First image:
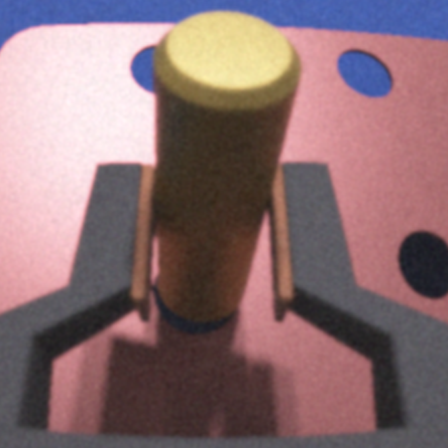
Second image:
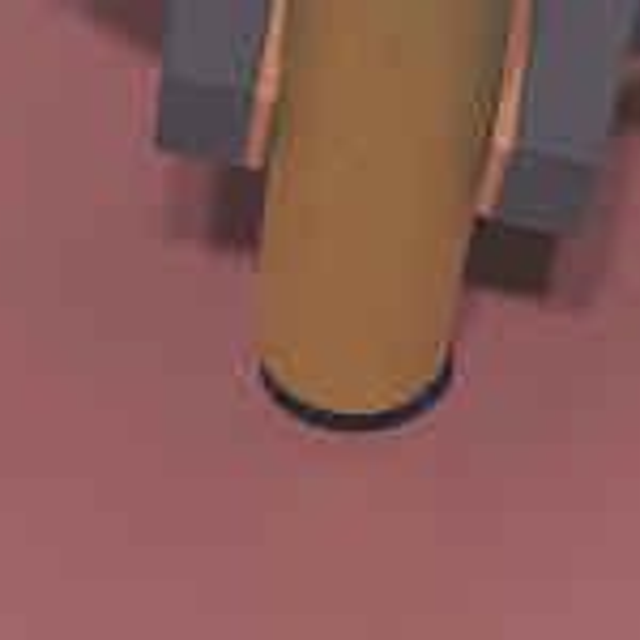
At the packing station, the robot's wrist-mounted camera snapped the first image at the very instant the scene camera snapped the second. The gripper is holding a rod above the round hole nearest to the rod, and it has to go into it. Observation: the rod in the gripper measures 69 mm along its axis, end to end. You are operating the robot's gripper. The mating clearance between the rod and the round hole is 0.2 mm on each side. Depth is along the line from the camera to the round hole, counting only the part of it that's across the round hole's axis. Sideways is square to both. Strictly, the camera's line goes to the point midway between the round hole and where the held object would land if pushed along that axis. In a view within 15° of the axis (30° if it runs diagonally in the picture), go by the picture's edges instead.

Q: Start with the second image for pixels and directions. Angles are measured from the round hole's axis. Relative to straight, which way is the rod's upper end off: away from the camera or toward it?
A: Its upper end is off toward the camera.
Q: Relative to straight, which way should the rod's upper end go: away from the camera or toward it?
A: Its upper end should go away from the camera.
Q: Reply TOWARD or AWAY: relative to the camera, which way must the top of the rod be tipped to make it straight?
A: AWAY
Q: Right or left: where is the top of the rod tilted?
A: right
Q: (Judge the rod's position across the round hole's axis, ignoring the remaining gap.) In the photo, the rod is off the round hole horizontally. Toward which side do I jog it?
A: The right side
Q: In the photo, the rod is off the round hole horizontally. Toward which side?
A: The left side
